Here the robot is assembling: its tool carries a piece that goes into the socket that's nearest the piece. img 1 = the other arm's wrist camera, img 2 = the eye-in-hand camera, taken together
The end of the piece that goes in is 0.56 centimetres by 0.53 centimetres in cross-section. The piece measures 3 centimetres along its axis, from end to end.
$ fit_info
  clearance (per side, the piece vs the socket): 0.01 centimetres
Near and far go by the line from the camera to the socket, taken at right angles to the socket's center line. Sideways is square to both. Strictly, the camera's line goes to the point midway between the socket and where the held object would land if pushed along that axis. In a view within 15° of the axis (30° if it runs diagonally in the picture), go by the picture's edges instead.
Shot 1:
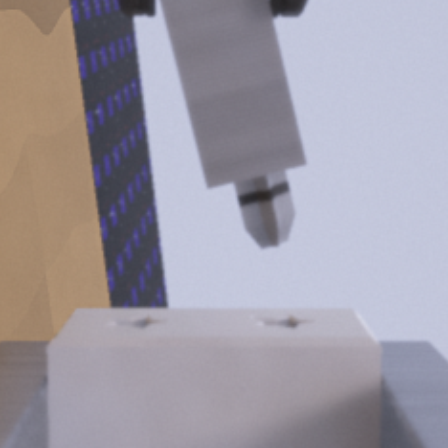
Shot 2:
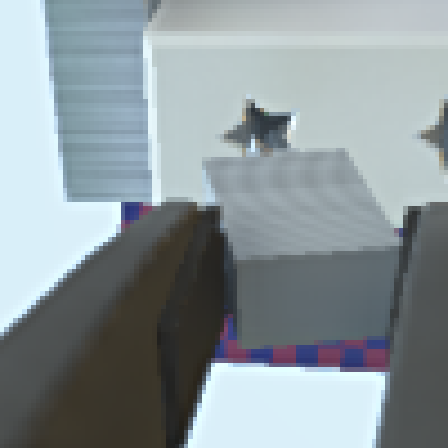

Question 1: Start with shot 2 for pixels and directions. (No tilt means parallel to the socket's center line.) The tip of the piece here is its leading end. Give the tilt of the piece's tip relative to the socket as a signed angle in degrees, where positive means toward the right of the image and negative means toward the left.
-11°
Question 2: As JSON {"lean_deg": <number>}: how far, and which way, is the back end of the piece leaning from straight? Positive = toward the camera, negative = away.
{"lean_deg": 10}
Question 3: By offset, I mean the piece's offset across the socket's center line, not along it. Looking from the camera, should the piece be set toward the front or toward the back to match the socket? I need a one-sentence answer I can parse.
It should be set toward the back.
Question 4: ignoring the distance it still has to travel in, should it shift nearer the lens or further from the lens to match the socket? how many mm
further from the lens, 1.2 mm
